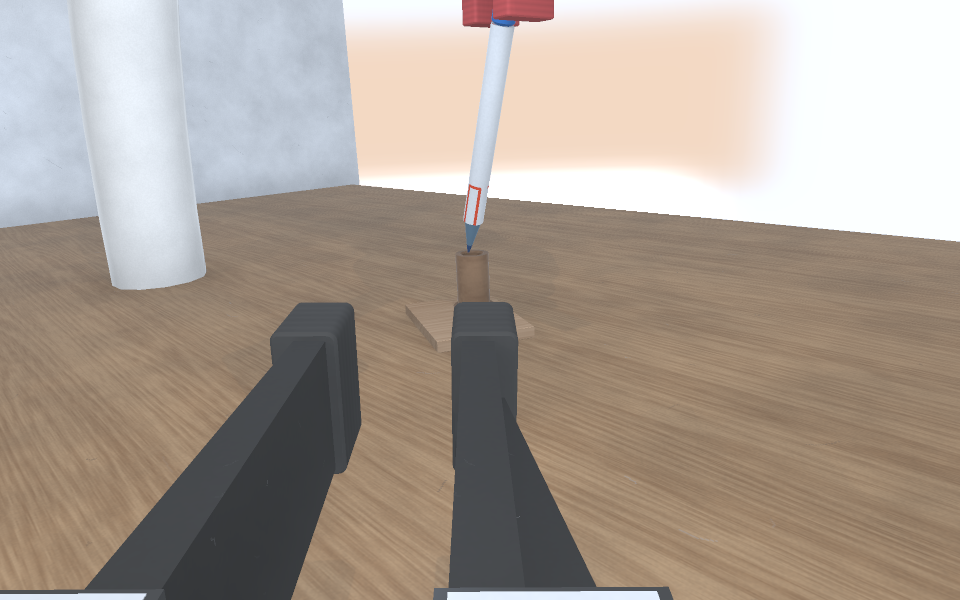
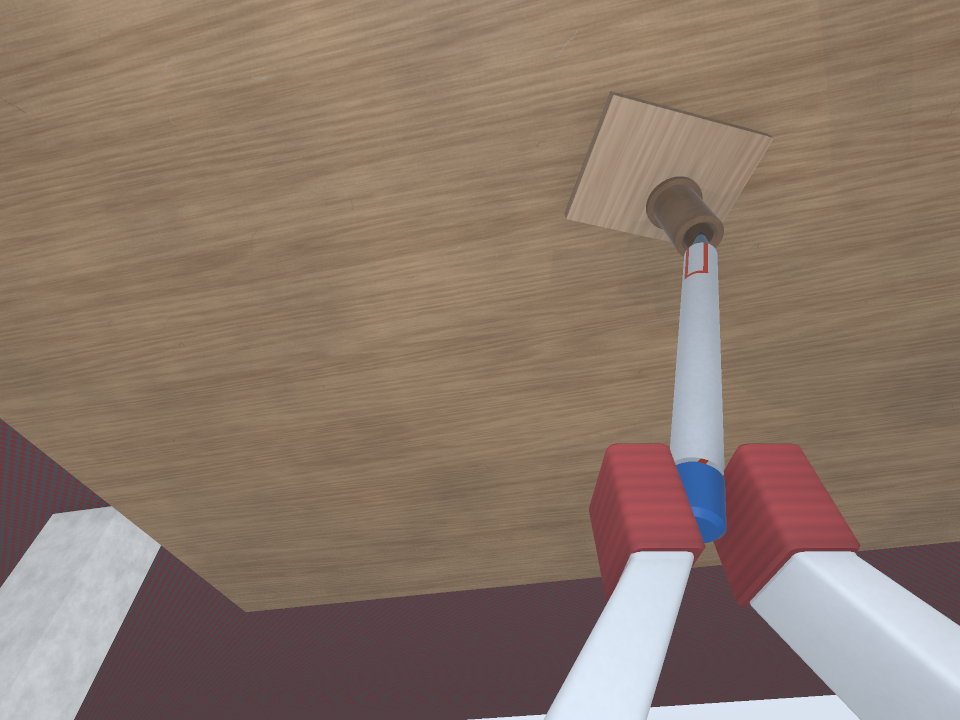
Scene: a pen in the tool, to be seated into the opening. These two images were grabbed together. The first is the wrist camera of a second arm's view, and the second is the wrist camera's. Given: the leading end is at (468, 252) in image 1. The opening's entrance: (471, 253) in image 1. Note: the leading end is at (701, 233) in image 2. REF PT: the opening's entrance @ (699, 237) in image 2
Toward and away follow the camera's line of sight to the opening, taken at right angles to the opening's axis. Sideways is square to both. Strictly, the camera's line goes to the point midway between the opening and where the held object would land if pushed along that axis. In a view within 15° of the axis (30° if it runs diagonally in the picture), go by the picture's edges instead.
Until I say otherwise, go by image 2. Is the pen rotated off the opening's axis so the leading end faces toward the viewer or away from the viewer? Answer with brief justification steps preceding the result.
Leading end at (701, 233)
50 mm back along its center line: (699, 321)
If it were straight, that would be at (778, 332)
The difference has a component of 39.9 px toward the viewer
At about 3.01 px/mm, that's 39.9 / 3.01 = 13.3 mm
Its back end leans asin(13.3 / 50) = 15° that way, so its leading end points away from the viewer
Answer: away
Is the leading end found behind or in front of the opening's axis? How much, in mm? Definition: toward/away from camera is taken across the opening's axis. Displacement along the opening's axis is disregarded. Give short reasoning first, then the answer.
Image 2: leading end at (701, 233), opening at (699, 237)
Image 1: leading end at (468, 252), opening at (471, 253)
Let g be the gap along the axis, d the offset away from image 2's camera, and s the offset to the right in image 2
s ≈ 1.1 mm
In image 2 it looks -0.9 mm out along the axis: 0.6 g + 0.8 d = -0.9
In image 1 it looks 0.5 mm out along the axis: 0.98 g + 0.21 d + 0.05 s = 0.5
Solving: g = 0.8 mm, d = -1.7 mm
Answer: in front, 1.7 mm
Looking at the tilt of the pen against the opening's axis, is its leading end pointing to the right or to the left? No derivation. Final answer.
right
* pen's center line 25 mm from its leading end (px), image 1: (476, 201)
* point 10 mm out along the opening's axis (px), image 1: (470, 231)
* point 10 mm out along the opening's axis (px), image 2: (711, 253)
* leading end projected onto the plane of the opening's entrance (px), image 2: (700, 231)
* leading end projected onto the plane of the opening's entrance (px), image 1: (468, 253)
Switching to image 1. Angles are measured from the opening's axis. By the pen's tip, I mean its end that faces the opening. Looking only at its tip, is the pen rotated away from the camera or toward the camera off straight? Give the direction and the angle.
Away from the camera, 19°
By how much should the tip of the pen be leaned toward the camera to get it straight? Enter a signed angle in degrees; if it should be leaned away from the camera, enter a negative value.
19°
